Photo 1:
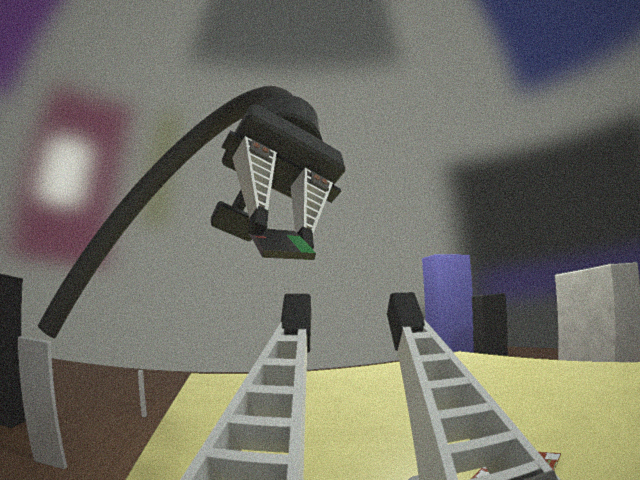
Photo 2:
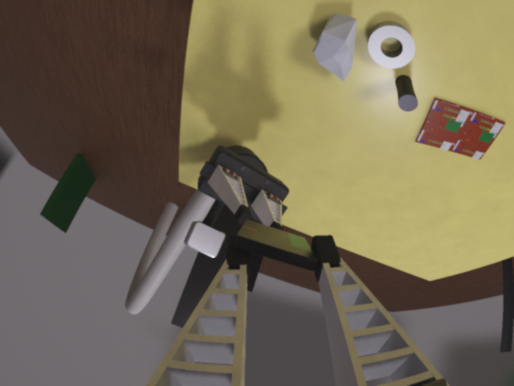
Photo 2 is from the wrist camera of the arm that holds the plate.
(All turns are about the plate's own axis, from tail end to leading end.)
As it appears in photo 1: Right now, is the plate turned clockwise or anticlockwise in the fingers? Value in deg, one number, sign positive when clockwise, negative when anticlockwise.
-18
